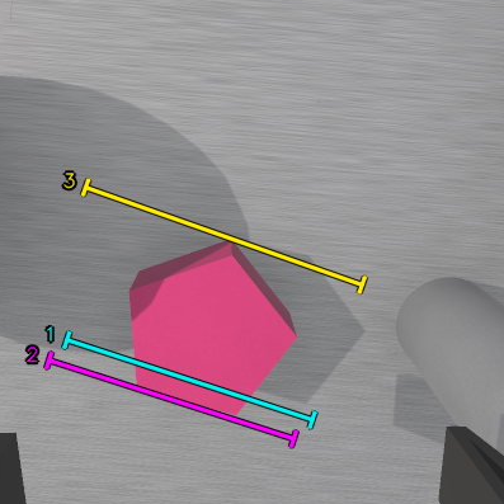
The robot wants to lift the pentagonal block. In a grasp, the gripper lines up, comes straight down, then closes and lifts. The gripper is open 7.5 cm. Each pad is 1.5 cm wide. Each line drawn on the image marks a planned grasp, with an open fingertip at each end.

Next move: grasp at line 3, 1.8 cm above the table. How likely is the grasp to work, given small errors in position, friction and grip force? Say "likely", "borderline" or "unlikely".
unlikely
